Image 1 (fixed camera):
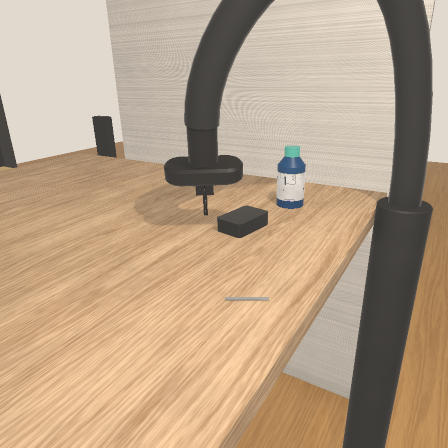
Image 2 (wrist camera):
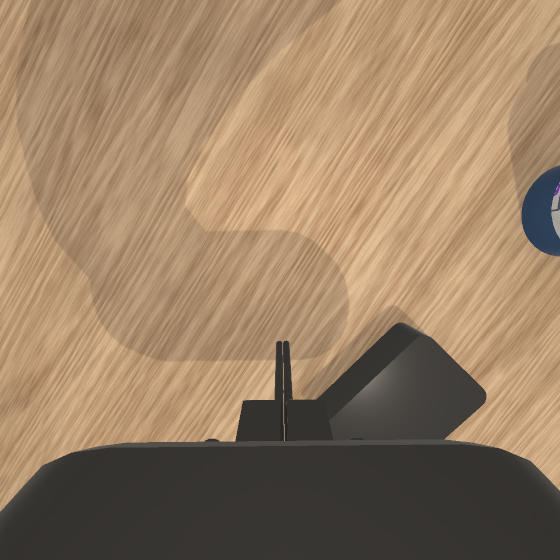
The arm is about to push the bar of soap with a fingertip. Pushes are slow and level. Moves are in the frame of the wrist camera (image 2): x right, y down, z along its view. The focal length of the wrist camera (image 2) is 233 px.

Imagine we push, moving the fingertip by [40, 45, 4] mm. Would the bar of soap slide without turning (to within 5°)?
No

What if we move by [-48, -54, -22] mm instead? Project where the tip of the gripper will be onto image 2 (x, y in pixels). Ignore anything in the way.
[175, 245]

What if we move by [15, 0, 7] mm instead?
[308, 346]
